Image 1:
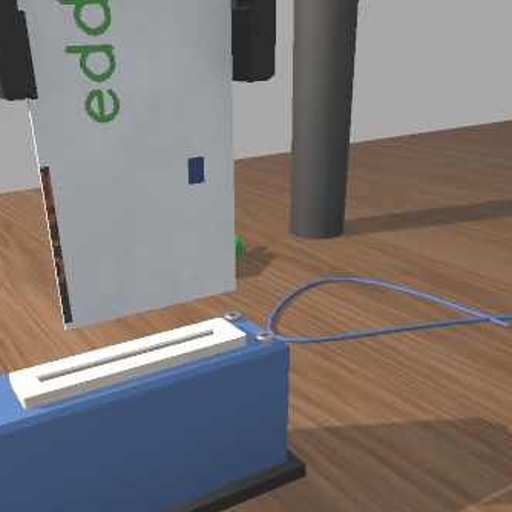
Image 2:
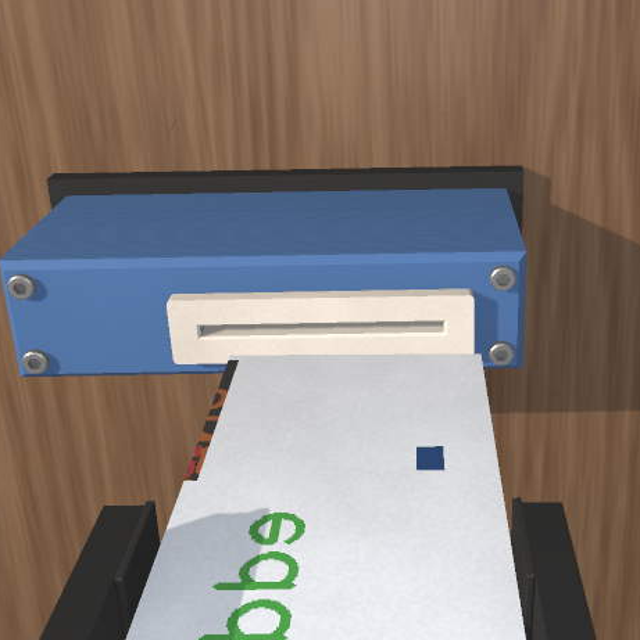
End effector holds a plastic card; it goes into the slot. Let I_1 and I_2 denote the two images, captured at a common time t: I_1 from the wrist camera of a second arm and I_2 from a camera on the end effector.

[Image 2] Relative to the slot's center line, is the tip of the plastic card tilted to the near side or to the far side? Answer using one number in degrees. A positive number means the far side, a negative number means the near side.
0.0
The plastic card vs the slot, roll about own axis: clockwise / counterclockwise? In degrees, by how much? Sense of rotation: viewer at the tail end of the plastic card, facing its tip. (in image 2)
clockwise, 0.8°
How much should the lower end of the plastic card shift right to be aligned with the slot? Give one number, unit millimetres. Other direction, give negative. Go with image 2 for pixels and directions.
-8.2
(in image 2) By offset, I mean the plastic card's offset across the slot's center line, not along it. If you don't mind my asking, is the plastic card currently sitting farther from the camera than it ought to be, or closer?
closer
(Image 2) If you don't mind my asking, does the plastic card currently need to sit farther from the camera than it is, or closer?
farther
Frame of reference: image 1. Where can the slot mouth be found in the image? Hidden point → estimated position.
(133, 353)
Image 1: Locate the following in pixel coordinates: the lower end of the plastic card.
(155, 309)
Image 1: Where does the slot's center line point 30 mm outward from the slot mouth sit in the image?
(122, 255)
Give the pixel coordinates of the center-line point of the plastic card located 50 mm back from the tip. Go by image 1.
(140, 126)
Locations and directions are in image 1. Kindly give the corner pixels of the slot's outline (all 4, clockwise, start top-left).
(38, 376), (212, 329), (217, 332), (41, 380)
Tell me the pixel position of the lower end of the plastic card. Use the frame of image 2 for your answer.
(355, 355)
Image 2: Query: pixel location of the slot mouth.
(321, 330)
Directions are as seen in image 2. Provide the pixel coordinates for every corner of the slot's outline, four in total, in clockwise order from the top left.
(199, 327), (444, 322), (444, 333), (200, 337)
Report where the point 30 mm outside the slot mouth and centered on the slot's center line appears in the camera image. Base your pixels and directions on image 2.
(308, 401)
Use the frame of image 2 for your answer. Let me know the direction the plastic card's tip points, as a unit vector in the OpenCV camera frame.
[-0.01, -0.36, 0.93]
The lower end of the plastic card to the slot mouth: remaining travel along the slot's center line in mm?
12.2 mm
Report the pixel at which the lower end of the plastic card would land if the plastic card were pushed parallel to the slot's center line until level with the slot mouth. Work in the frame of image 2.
(358, 329)
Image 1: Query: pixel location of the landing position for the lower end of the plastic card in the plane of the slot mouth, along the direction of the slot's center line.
(158, 346)
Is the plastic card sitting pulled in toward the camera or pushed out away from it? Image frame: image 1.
Pushed out away from the camera, 3.2 mm.
